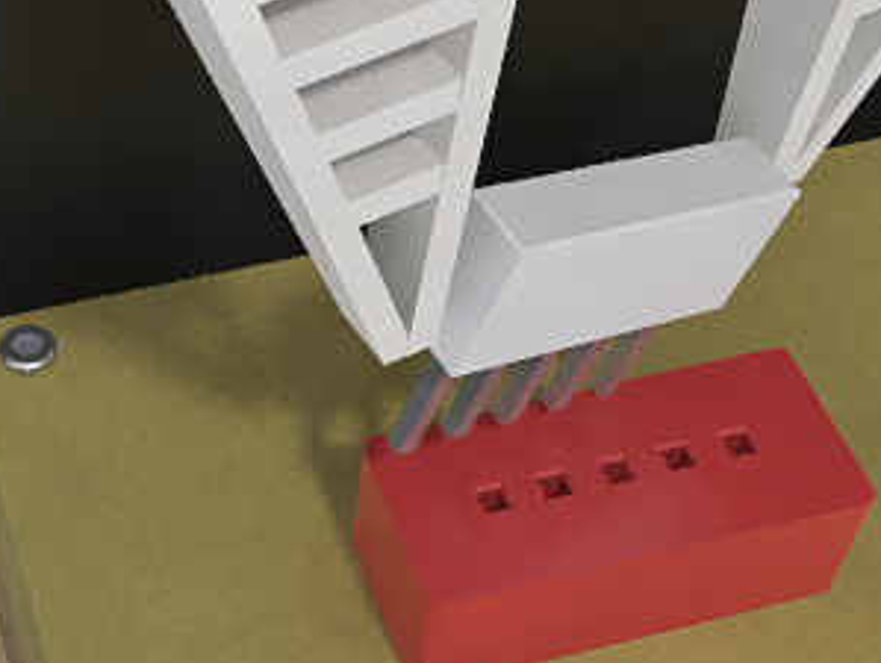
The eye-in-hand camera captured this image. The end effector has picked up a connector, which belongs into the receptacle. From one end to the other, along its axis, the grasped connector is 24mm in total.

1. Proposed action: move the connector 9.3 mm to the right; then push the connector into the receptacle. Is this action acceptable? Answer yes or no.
No. Swing the connector's rear end 14 degrees to the left and 9 degrees nearer to the camera, pivoting on its leading end. Roll it 14 degrees clockwise, as seen from its rear end. Then make that move, and guide it straight in.

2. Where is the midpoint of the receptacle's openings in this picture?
(617, 469)

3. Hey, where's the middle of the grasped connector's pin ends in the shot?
(503, 415)

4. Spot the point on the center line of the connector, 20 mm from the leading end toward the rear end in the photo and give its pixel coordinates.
(618, 228)

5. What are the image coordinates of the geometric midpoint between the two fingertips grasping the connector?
(579, 244)

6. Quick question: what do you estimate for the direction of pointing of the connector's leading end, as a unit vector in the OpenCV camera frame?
[-0.27, 0.66, 0.70]

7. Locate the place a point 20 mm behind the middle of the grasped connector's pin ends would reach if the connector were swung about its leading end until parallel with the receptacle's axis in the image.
(543, 235)

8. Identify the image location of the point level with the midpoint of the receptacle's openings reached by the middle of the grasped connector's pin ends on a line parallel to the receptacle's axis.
(497, 440)
